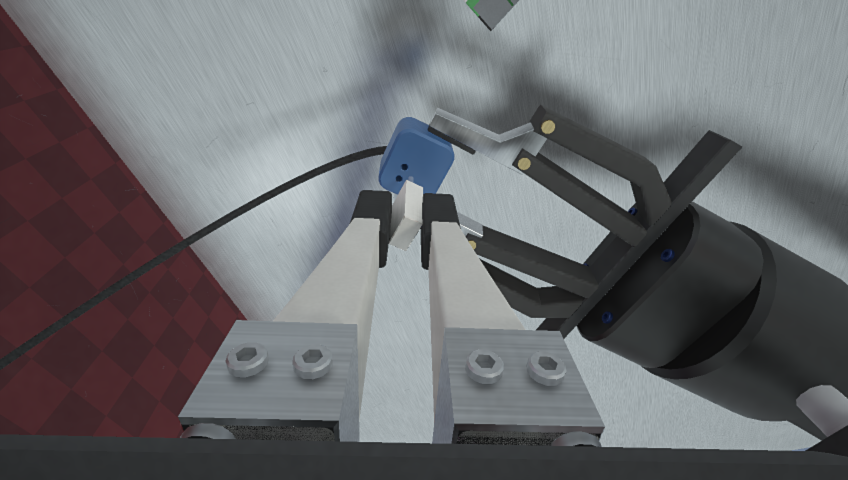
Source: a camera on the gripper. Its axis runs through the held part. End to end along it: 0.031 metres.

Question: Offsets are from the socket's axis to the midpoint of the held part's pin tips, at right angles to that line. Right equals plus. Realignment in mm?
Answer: -2.2 mm
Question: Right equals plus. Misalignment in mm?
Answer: 2.2 mm
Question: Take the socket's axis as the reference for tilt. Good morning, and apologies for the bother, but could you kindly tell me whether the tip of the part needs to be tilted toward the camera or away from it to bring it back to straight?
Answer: Away
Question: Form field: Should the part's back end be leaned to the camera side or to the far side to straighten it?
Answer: The back end should be leaned 3° to the camera side.
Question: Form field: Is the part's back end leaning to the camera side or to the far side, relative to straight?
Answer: The back end leans 3° to the far side.
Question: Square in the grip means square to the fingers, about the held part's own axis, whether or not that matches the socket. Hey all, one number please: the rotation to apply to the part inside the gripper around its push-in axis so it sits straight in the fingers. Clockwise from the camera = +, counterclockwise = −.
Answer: -25°
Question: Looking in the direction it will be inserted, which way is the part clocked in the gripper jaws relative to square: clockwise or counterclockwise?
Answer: Clockwise
